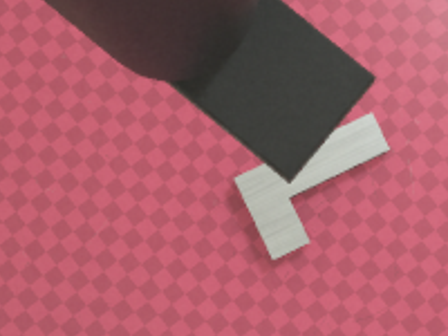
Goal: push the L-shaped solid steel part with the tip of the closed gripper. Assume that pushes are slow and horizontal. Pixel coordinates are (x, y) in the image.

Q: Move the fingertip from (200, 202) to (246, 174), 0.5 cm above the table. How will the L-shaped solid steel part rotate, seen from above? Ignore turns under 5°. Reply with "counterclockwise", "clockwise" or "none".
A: clockwise
